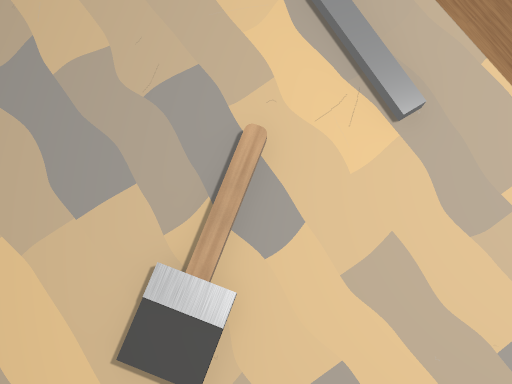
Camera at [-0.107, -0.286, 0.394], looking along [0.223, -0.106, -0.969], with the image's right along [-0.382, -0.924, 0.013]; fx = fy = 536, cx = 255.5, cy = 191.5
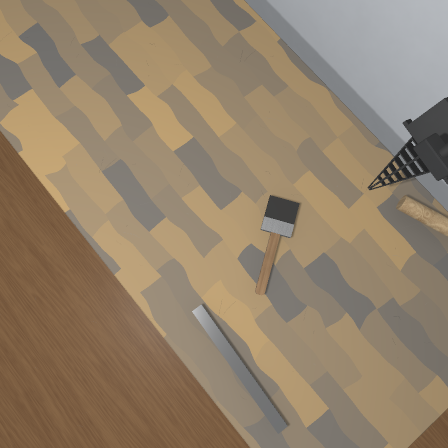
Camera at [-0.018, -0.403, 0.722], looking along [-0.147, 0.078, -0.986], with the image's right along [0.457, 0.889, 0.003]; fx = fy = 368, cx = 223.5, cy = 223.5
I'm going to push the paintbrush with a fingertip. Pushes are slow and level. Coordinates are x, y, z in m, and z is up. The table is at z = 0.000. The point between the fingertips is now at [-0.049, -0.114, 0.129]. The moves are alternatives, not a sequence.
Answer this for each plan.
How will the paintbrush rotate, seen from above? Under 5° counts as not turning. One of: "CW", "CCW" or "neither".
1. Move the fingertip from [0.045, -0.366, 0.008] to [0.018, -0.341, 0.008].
neither
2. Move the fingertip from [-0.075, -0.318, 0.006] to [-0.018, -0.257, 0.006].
CCW
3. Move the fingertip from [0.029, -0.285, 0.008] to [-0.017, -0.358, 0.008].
CW
